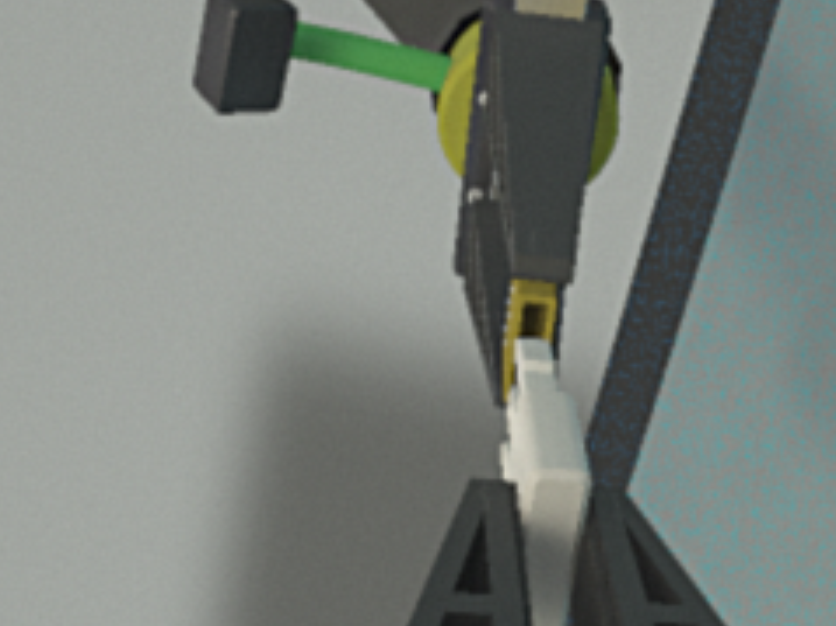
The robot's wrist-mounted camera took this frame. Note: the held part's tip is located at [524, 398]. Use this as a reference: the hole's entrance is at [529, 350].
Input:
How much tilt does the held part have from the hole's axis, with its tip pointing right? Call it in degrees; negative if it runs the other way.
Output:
-3

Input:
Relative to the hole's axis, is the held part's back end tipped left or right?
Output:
Right

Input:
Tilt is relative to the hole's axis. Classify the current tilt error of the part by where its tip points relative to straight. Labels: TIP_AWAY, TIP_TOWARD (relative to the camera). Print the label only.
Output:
TIP_AWAY

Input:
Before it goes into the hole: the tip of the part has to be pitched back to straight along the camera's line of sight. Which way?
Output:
Toward the lens

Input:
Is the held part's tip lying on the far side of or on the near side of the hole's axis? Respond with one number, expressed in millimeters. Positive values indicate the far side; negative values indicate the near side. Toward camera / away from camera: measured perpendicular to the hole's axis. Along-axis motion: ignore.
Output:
-27.2

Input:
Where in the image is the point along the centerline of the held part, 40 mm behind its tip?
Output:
[544, 543]

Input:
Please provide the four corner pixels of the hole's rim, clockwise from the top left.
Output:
[523, 300], [549, 303], [534, 398], [509, 396]

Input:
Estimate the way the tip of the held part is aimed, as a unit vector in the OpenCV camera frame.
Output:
[-0.08, -0.56, 0.82]

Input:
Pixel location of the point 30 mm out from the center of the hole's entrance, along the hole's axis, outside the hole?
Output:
[530, 421]

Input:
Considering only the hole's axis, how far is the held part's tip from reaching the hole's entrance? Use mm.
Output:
66.8 mm

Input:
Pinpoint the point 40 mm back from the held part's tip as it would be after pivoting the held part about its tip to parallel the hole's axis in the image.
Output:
[526, 551]

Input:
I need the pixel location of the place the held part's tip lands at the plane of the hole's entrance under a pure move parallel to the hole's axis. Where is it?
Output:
[522, 238]
